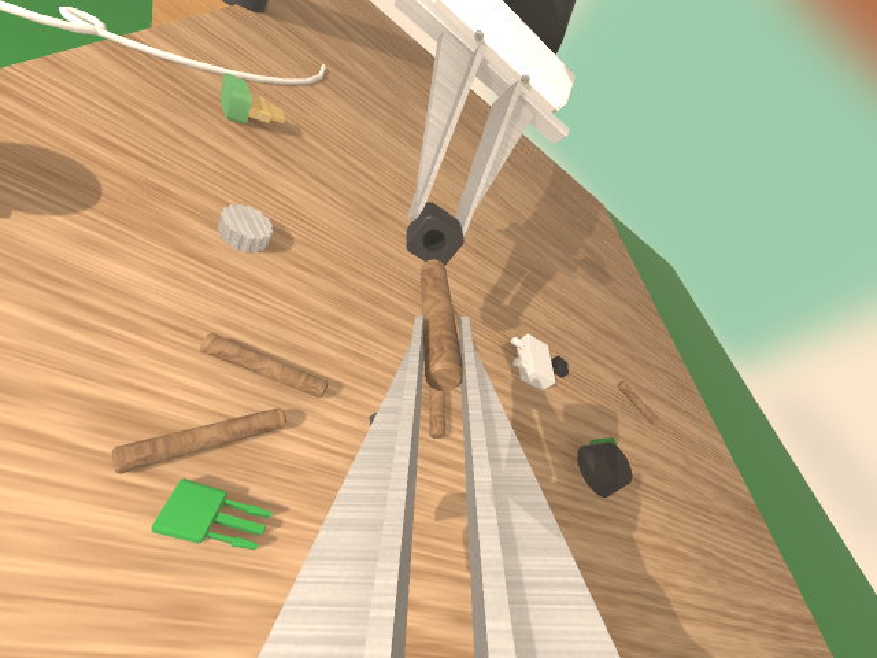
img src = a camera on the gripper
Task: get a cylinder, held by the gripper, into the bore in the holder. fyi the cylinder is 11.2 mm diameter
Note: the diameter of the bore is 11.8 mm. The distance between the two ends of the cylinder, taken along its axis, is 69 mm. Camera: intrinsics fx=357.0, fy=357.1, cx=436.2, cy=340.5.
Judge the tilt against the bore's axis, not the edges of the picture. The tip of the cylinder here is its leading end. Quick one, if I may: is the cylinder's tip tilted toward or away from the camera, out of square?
Away

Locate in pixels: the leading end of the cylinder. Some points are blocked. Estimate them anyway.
[433, 270]

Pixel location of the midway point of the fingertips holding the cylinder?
[442, 327]

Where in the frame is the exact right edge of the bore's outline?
[445, 239]

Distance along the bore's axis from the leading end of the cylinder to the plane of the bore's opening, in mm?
29.4 mm

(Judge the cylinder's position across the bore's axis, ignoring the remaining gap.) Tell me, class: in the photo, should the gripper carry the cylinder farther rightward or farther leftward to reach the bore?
It should carry it farther rightward.

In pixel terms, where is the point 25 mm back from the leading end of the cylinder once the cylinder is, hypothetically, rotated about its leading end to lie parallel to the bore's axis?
[435, 305]

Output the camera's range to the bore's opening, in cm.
18.4 cm

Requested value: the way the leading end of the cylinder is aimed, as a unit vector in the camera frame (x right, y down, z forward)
[-0.06, -0.61, 0.79]

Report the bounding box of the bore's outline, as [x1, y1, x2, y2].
[422, 229, 445, 251]

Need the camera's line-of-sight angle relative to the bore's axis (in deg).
27.1

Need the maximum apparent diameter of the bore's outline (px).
24

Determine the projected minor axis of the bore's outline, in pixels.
22

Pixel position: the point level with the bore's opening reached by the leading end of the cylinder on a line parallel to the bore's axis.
[430, 239]
